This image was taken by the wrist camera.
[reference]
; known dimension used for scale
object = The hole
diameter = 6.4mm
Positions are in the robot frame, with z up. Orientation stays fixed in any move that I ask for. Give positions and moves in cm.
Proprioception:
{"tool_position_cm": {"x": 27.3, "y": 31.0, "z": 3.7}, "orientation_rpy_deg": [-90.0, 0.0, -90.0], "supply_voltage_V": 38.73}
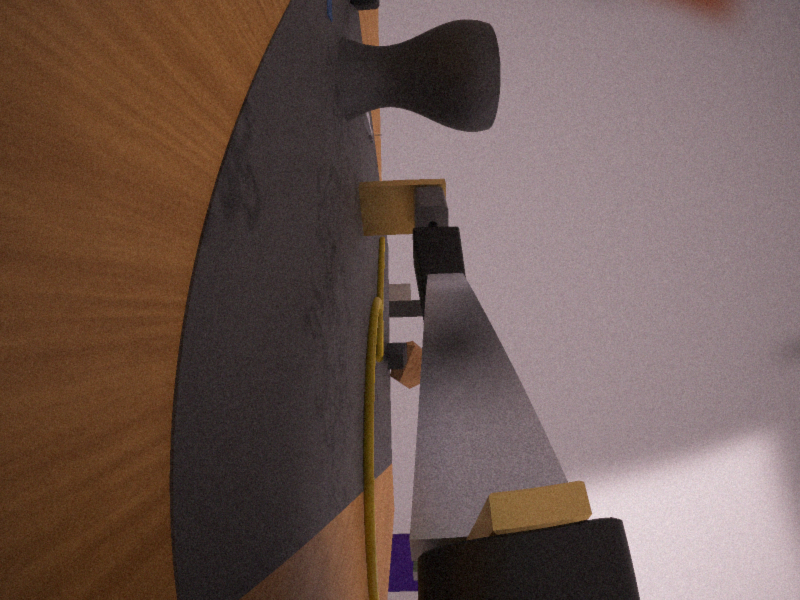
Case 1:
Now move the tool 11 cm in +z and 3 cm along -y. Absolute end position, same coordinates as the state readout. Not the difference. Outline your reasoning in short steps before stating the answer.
Now at {"x": 27.3, "y": 31.0, "z": 3.7}
Move by {"x": 0.0, "y": -3.0, "z": 11.0}
x: 27.3 + 0.0 = 27.3
y: 31.0 - 3.0 = 28.0
z: 3.7 + 11.0 = 14.7
Answer: {"x": 27.3, "y": 28.0, "z": 14.7}
